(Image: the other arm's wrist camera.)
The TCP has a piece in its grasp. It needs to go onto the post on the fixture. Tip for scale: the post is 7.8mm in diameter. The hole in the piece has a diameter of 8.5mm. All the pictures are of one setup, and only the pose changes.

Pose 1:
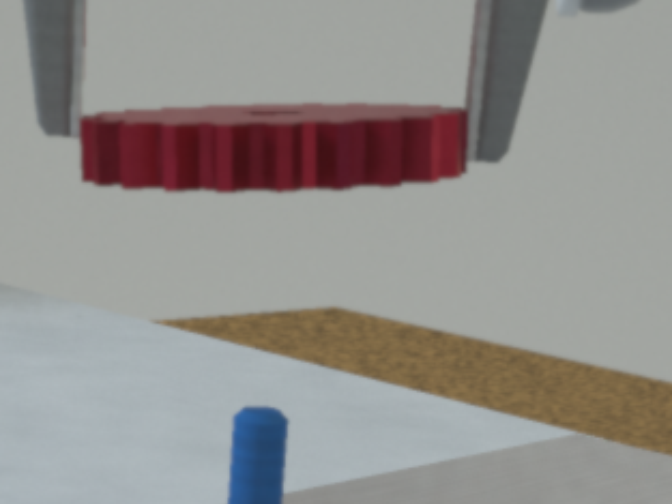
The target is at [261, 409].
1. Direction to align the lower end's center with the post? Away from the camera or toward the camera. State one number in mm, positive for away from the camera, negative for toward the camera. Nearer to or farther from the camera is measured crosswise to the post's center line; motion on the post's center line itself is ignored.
-10.5

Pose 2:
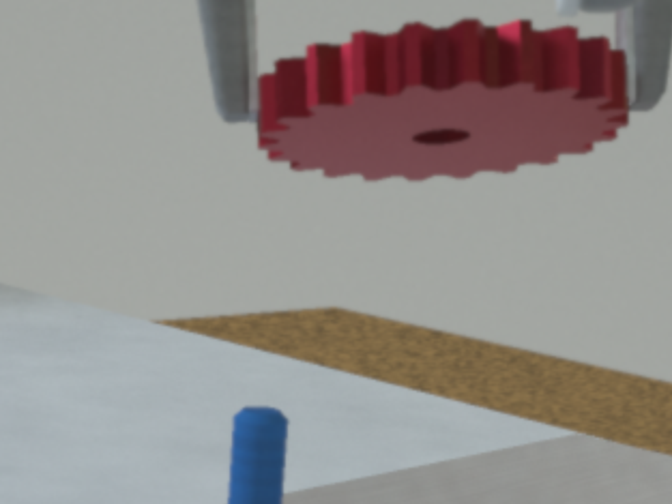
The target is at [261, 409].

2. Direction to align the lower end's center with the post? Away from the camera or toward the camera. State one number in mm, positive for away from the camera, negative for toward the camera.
-26.0

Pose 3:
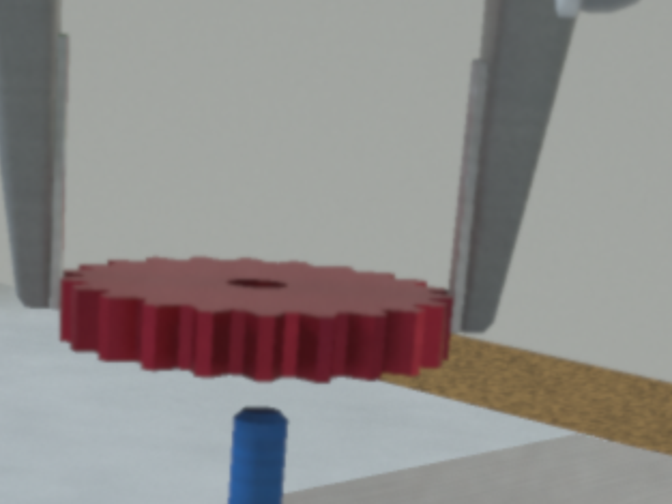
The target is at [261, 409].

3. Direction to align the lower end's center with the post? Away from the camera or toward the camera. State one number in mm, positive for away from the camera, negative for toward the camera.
1.4

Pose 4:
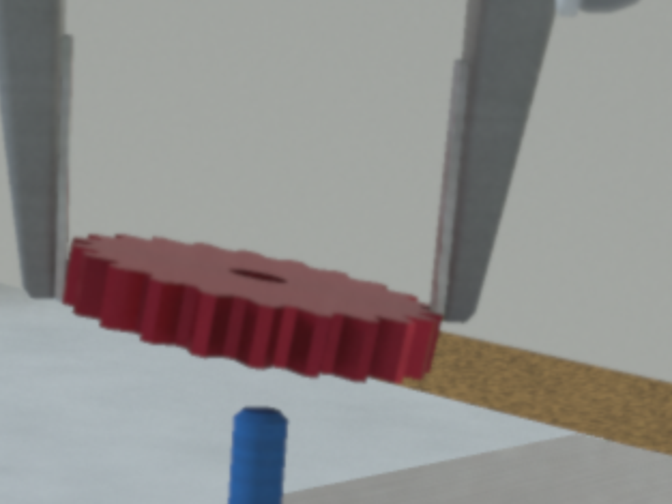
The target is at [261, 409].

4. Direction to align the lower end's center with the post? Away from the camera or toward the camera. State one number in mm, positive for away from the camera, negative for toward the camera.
-8.9

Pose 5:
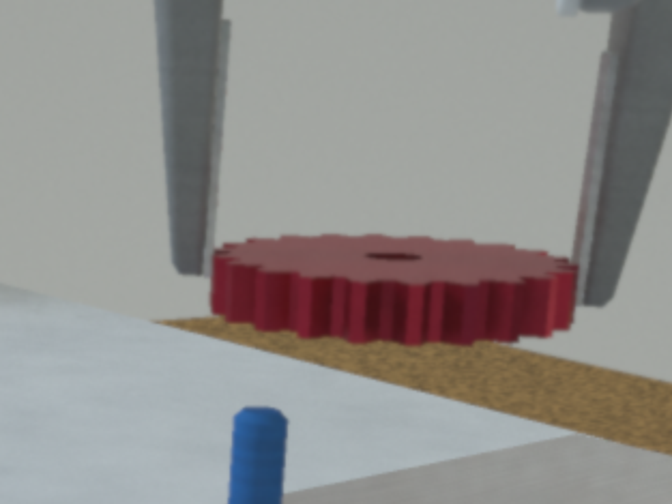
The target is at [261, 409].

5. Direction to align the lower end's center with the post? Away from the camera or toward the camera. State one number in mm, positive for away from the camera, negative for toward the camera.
-19.9

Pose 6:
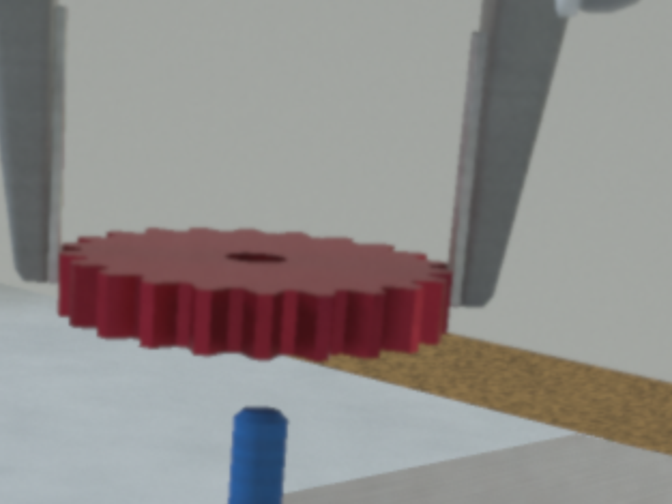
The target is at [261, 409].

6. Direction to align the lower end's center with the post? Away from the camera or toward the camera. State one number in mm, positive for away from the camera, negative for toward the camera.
0.7

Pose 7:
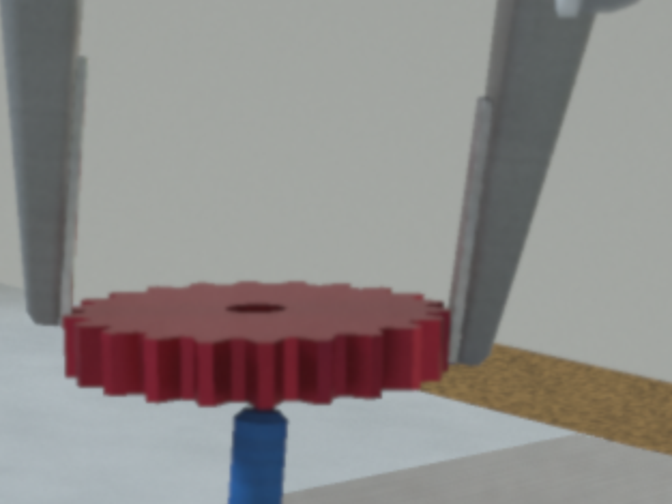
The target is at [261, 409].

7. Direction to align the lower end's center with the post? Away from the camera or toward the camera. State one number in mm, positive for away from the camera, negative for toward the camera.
-1.5

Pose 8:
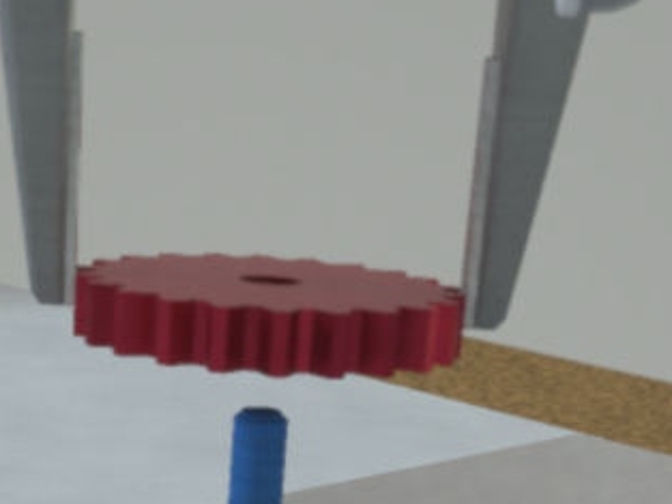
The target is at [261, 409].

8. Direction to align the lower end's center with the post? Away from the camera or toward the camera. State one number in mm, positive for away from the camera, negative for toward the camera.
0.0
